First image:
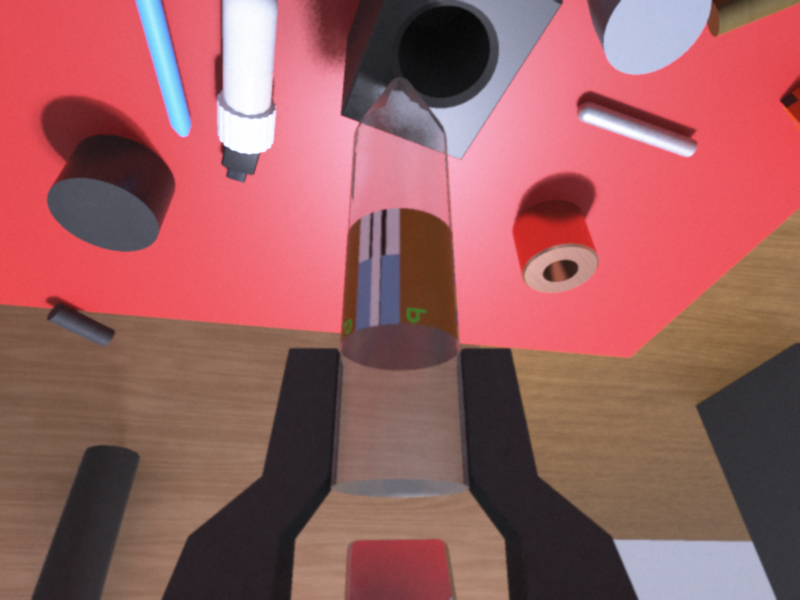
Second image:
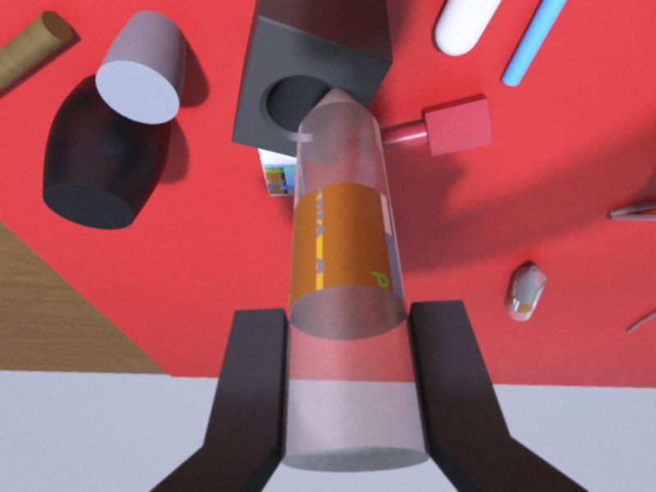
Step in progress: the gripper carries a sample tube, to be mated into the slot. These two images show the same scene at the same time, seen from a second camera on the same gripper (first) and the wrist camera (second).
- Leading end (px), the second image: (336, 96)
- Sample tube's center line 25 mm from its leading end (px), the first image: (400, 155)
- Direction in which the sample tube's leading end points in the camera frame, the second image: [-0.02, -0.80, 0.61]
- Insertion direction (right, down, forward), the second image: [0.00, -0.88, 0.48]
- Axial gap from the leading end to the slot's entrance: 1.5 mm
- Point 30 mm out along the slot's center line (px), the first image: (455, 126)
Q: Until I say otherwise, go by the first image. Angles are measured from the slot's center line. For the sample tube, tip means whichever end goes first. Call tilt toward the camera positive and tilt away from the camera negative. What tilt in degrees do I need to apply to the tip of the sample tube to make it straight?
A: -8°
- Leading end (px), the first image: (400, 87)
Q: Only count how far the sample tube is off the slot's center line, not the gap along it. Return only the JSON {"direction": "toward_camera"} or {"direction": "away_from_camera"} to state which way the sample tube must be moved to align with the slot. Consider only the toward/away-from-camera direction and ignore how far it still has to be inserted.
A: {"direction": "toward_camera"}
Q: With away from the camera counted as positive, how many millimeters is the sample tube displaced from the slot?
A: 5.1 mm
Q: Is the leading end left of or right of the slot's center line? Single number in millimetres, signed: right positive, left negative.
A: -12.4
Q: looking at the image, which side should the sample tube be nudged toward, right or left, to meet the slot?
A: right
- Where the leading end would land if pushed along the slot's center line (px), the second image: (336, 93)
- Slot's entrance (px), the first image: (444, 59)
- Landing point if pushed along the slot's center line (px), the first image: (399, 84)
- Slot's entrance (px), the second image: (302, 111)
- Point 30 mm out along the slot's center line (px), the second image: (299, 183)
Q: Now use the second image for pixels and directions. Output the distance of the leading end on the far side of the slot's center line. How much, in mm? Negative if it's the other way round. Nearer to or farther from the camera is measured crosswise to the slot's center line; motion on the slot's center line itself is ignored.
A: -7.7
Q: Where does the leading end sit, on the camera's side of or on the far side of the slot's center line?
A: Camera's side
